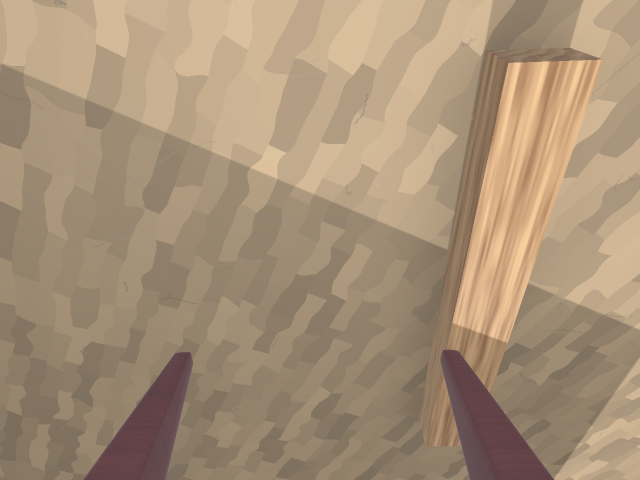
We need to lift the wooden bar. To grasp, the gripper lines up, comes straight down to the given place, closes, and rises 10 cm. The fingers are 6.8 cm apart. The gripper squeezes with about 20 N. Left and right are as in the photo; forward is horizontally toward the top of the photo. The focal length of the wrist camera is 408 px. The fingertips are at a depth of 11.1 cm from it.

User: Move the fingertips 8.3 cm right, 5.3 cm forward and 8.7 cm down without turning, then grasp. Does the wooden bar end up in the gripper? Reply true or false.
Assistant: true
